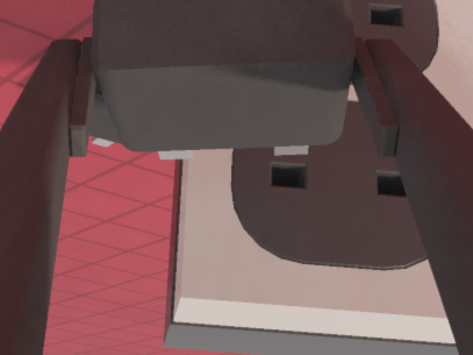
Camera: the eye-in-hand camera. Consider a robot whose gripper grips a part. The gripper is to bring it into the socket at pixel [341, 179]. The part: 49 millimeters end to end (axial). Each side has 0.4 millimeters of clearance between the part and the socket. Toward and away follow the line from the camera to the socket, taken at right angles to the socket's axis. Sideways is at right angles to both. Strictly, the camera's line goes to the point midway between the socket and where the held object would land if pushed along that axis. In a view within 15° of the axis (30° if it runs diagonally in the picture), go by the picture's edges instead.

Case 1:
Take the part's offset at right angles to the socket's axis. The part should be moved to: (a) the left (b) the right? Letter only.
b
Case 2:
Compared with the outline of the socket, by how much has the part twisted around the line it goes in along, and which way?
Anticlockwise, 4°.
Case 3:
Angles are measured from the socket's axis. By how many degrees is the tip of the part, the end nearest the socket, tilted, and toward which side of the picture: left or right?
8° to the right
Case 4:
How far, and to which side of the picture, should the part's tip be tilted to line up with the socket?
8° to the left
